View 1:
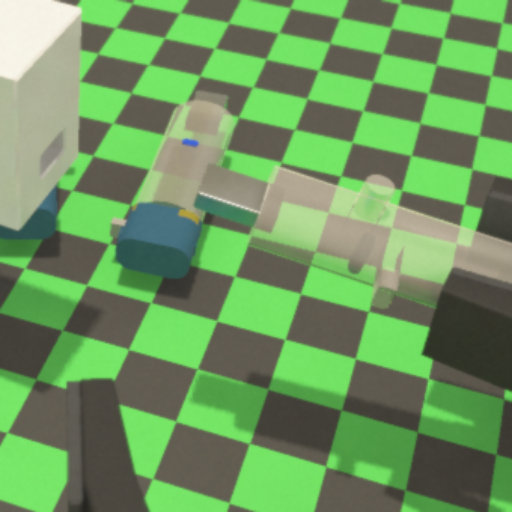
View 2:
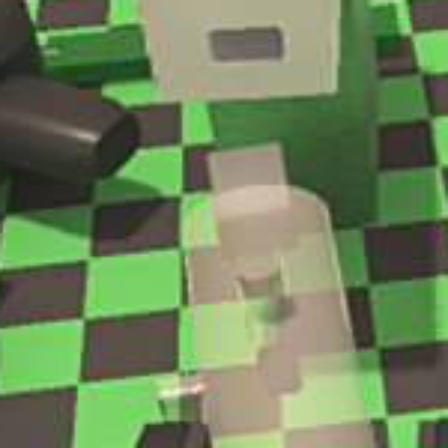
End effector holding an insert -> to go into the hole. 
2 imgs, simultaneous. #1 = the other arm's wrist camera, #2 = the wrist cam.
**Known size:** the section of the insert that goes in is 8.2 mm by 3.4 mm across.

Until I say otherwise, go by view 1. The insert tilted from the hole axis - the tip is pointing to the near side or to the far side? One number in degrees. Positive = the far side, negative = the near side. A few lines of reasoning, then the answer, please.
If it were straight, the insert would be seen about 77° from end-on
It's seen about 89° from end-on
Its back end leans 89 - 77 = 12° to the far side, so its tip points to the near side
Final answer: -12
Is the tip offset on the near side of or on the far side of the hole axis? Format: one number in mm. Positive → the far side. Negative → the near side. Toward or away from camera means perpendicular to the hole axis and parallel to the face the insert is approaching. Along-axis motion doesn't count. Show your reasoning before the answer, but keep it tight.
View 1: tip at (200, 184), hole at (53, 153)
View 2: tip at (245, 158), hole at (246, 46)
Let g be the gap along the axis, d the offset away from view 1's camera, and s the offset downward in view 1
s ≈ -2.1 mm
In view 1 it looks 24.7 mm out along the axis: 0.93 g + 0.36 d = 24.7
In view 2 it looks 1.4 mm across the axis (right is positive): 0.91 d - 0.4 s = 1.4
Solving: g = 26.3 mm, d = 0.6 mm
Final answer: +0.6
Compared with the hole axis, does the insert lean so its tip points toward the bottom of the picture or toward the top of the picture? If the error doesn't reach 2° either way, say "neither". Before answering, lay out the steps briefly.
Tip at (200, 184)
30 mm back along its center line: (376, 243)
If it were straight, that would be at (380, 239)
The difference has a component of 4.8 px toward the bottom of the picture
At about 6.49 px/mm, that's 4.8 / 6.49 = 0.7 mm
Its back end leans asin(0.7 / 30) = 1° that way, so its tip points toward the top of the picture
Final answer: neither
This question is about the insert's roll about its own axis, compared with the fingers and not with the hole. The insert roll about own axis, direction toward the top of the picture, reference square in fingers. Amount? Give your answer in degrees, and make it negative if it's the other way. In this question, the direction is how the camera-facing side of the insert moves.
+1
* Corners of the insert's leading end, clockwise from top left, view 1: (208, 163), (203, 177), (192, 206), (197, 192)
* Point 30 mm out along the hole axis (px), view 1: (217, 203)
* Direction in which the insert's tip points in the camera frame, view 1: [-0.94, -0.33, 0.08]
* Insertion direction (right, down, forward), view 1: [-0.89, -0.35, 0.28]
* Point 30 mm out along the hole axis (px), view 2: (229, 188)
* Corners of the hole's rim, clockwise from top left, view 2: (206, 32), (281, 28), (286, 60), (212, 64)
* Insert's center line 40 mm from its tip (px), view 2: (290, 442)
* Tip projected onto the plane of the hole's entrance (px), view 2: (258, 36)
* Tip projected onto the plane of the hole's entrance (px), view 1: (57, 141)
